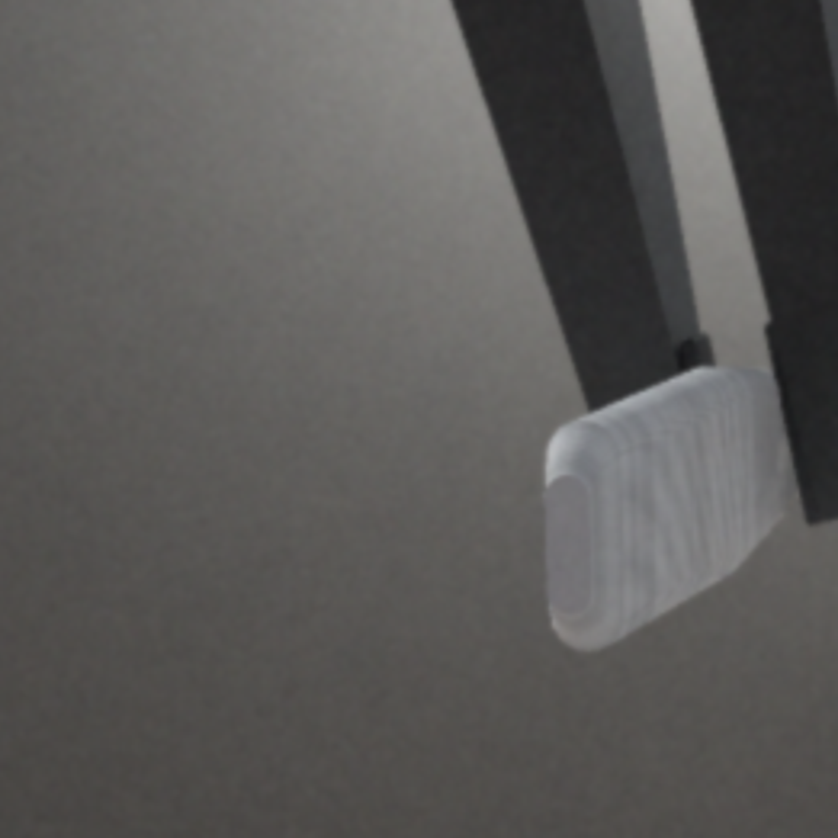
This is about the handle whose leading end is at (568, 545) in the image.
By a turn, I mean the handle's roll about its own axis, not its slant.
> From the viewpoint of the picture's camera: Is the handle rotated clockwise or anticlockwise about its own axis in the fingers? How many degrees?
Clockwise, 11 deg
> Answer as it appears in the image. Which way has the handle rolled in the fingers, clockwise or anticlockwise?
Clockwise
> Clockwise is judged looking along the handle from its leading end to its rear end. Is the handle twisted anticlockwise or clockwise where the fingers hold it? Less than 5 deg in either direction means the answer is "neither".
Clockwise
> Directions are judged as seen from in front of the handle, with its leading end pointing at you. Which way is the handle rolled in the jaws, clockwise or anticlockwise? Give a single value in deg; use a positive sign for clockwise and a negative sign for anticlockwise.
11
